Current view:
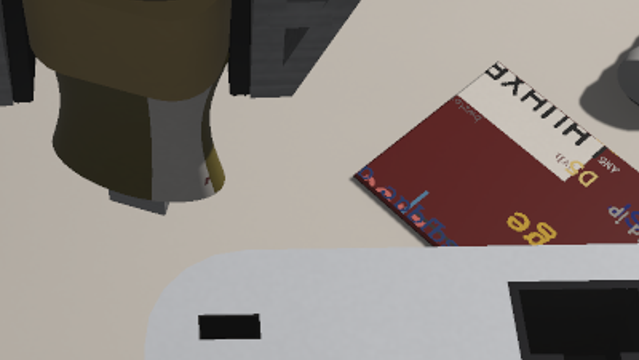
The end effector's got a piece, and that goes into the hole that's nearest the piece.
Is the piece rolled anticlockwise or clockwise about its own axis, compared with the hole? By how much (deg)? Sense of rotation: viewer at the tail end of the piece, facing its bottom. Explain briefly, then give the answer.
Across its bottom, its midline runs from [113, 191] to [168, 207]
Matched to the hole, that would run from [111, 200] to [169, 198]
So it's rolled about 19° clockwise
Answer: clockwise, 19 degrees
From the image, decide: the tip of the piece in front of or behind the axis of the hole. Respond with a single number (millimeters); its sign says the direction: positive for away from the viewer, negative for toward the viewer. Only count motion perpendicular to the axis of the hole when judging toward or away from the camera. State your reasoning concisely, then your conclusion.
Bottom at [140, 199], hole at [229, 326]
Gap along the axis ≈ 18.4 mm
Pushed straight in, it lands at [141, 295]
Its miss has a component of 27.4 px away from the viewer
Scale that way ≈ 8.68 px/mm
Offset = 27.4 / 8.68 = 3.2 mm
Answer: +3.2
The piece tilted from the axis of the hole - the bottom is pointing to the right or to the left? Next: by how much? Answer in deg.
right, 1 degree
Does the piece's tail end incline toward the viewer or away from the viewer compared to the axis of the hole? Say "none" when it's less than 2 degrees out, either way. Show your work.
If it were straight, the piece would be seen about 32° from end-on
It's seen about 25° from end-on
Its tail end leans 32 - 25 = 7° toward the viewer, so its bottom points away from the viewer
Answer: toward
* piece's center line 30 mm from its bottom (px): [128, 33]
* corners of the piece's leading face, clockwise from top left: [116, 182], [171, 197], [165, 216], [109, 200]
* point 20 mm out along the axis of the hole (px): [238, 223]
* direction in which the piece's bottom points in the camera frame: [0.04, 0.51, 0.86]
